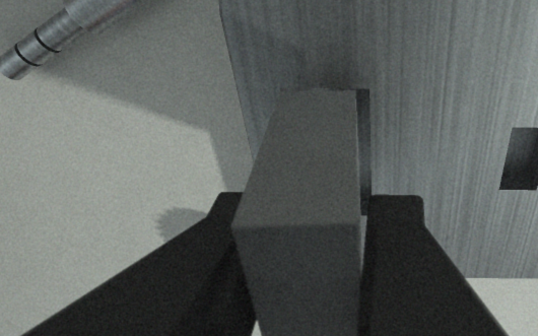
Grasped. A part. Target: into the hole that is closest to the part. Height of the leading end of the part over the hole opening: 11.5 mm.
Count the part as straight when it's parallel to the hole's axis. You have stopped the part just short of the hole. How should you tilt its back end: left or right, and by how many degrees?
Left, 3°
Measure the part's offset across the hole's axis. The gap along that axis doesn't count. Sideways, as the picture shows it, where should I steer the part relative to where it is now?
Further right
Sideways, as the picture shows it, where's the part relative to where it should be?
Too far left
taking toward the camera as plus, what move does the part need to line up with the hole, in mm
-6.4 mm
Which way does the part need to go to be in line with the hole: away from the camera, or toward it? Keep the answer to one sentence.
It needs to go away from the camera.
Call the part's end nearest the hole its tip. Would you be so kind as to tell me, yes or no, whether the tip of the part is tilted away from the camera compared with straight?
Yes
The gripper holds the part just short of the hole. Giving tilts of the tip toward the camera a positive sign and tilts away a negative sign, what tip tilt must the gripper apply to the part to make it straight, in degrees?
+3°
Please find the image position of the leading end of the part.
(324, 159)
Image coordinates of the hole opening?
(331, 158)
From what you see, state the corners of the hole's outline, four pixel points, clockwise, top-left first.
(279, 87), (369, 88), (372, 215), (299, 215)
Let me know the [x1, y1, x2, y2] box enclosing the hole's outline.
[279, 87, 372, 215]
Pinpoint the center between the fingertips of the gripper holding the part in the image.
(323, 219)
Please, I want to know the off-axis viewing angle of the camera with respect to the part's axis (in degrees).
29°
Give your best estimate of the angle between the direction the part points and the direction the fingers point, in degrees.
5°
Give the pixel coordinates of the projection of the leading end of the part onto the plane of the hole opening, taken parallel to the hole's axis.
(329, 137)
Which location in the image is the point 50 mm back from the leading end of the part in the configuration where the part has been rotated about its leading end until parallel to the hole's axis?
(289, 316)
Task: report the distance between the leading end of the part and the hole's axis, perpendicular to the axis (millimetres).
6.6 mm
